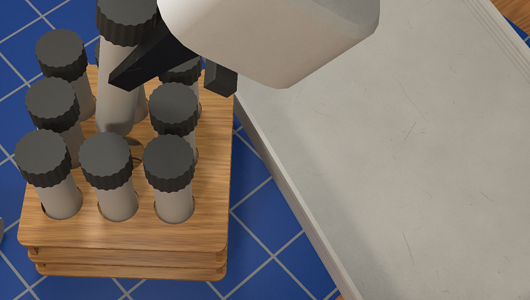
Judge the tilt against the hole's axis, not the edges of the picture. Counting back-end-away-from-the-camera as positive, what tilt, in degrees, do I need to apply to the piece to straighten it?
3 degrees

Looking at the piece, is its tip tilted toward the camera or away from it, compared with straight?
away

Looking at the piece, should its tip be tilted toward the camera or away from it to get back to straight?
toward

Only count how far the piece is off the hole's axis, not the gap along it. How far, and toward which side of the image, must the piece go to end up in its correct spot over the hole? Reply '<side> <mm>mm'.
right 1.3mm

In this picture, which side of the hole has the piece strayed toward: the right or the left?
It has strayed toward the left.

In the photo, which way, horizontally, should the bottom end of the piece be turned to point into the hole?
Right

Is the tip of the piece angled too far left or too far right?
Too far left

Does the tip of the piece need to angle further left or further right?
Further right
